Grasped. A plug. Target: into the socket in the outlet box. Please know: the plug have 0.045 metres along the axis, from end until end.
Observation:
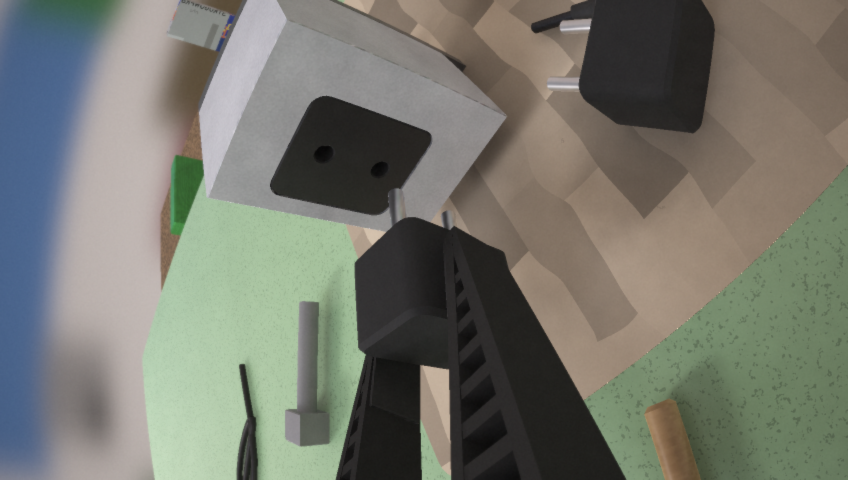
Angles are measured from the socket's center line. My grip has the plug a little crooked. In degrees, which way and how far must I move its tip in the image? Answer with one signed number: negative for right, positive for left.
18°

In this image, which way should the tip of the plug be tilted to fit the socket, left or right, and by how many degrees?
Left, 18 degrees

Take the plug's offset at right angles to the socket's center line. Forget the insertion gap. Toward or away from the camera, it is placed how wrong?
Too far away from the camera

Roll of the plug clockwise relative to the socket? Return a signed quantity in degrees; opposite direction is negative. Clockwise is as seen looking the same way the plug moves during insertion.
+1
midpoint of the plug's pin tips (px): (422, 203)
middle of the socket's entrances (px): (353, 162)
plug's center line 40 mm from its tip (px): (441, 329)
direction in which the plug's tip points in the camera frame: [-0.11, -0.81, 0.58]
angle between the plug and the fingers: 23°
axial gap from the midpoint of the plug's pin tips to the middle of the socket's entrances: 13 mm
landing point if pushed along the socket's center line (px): (406, 177)
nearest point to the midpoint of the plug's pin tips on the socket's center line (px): (367, 189)
